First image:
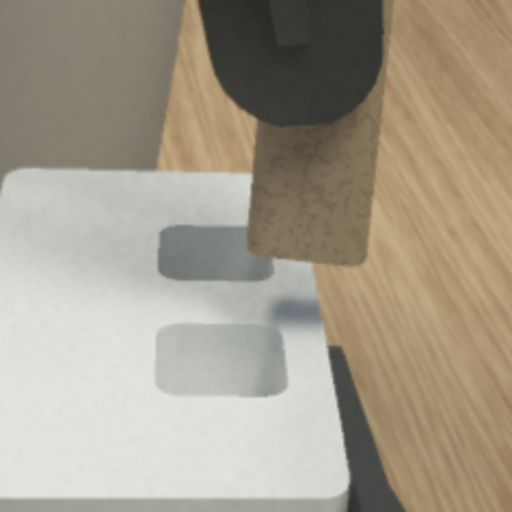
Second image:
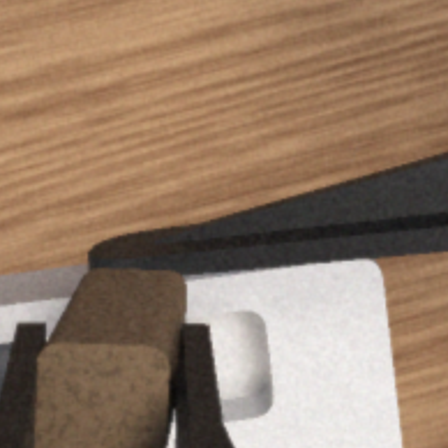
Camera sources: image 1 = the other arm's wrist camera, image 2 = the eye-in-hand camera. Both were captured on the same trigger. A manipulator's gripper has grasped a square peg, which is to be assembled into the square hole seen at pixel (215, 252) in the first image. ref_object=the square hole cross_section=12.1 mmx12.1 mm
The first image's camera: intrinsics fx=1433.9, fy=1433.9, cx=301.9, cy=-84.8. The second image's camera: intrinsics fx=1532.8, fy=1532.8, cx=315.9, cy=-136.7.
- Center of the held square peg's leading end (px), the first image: (308, 235)
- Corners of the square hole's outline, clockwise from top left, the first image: (158, 224), (268, 226), (275, 282), (157, 280)
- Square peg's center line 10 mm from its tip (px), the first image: (317, 139)
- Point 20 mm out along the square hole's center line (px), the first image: (224, 76)
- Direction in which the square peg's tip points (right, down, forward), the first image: [-0.09, 0.97, 0.22]
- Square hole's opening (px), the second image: (35, 394)
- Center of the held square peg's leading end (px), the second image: (131, 324)
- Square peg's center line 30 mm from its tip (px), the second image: (102, 407)
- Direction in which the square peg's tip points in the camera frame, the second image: [-0.03, 0.06, 1.00]
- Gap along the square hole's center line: 8.4 mm
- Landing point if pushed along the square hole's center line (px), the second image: (134, 304)
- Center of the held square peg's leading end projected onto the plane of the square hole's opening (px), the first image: (303, 312)

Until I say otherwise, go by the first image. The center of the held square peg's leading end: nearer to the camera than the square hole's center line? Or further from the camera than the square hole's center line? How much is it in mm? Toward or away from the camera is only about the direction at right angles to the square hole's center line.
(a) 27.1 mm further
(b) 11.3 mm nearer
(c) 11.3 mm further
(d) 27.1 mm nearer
b

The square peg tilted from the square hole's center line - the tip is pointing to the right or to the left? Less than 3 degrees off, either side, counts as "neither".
neither

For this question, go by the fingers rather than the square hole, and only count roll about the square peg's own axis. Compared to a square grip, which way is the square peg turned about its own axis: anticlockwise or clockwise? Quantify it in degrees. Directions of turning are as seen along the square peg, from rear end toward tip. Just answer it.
0 degrees

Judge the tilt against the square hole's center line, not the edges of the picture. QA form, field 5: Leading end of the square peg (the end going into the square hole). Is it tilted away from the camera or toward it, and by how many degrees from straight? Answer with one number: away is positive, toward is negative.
-2°

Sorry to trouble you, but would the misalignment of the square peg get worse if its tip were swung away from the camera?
No

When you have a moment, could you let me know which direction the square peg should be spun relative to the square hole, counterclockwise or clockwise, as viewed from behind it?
Counterclockwise

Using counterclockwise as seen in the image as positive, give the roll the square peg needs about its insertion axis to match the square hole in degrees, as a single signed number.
9
